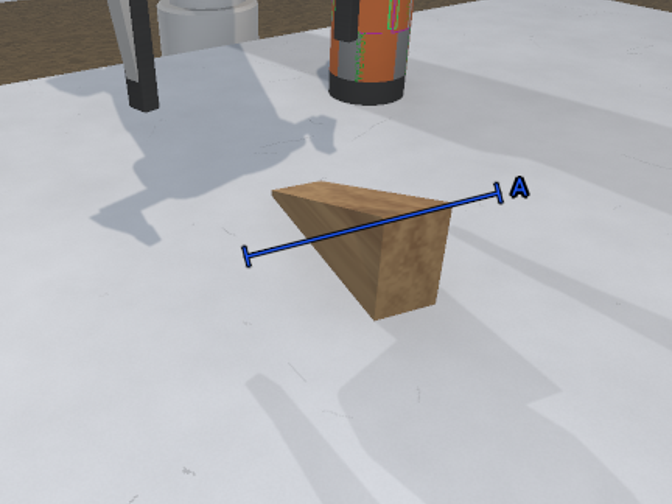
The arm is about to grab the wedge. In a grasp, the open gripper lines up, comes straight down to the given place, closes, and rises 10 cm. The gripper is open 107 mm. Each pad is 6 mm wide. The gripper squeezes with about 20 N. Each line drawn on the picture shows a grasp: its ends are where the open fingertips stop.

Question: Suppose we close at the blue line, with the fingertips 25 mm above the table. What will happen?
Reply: It's held firmly, and lifts cleanly.
